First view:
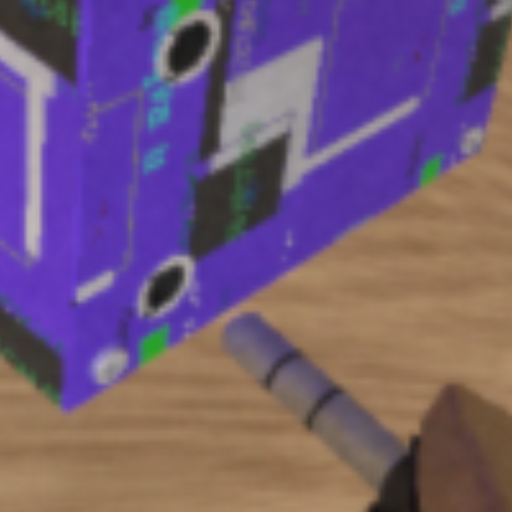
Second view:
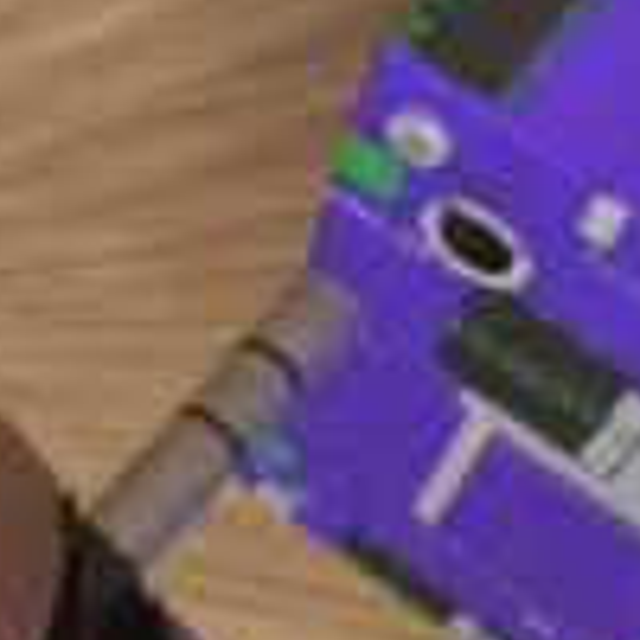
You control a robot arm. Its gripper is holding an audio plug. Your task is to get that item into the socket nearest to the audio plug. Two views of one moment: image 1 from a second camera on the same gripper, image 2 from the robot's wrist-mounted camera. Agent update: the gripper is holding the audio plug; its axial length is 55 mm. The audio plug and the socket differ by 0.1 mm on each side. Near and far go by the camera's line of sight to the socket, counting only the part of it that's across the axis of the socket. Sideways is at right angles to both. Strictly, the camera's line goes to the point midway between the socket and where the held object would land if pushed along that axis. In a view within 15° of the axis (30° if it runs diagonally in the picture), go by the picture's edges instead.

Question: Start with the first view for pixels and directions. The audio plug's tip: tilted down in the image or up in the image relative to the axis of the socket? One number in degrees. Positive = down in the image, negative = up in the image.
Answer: -4
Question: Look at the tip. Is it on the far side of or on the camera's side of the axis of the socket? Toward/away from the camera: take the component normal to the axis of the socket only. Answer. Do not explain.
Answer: far side
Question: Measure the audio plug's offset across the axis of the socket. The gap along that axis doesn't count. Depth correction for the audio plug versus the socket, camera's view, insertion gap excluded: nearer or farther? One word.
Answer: nearer
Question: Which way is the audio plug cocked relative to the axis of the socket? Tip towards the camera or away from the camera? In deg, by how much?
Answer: 0 degrees
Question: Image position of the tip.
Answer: (235, 327)
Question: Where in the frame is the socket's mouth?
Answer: (165, 286)
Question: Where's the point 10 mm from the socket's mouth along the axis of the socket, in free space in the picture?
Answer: (222, 331)
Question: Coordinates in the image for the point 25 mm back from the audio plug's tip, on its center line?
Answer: (373, 452)
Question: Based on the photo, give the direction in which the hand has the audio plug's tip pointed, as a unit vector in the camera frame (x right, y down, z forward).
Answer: [-0.73, -0.54, 0.42]
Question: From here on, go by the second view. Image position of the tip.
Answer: (339, 294)
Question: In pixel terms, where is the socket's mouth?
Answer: (474, 244)
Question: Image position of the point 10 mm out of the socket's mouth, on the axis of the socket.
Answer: (401, 336)
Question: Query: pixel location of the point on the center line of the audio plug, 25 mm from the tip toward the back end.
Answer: (140, 513)
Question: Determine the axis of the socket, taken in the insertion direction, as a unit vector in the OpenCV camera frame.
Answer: [0.63, -0.70, 0.34]
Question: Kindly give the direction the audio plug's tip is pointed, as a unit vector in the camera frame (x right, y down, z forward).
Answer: [0.66, -0.66, 0.37]
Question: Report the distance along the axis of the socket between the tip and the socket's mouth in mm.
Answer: 6.4 mm
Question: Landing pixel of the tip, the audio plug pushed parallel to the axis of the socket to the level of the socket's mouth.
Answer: (385, 238)
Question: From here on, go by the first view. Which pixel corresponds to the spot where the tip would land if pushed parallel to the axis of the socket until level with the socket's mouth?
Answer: (200, 300)
